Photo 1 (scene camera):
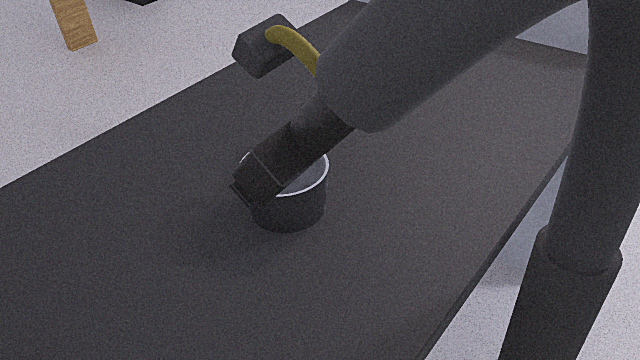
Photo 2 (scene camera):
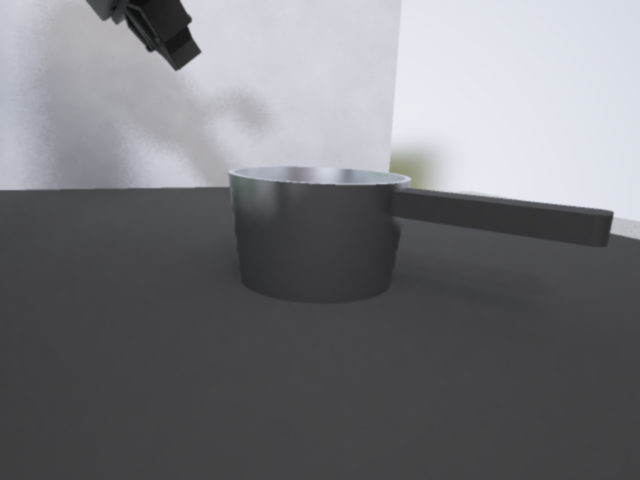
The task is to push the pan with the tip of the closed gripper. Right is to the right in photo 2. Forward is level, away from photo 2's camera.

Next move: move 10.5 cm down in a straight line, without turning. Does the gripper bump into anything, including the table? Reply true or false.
false
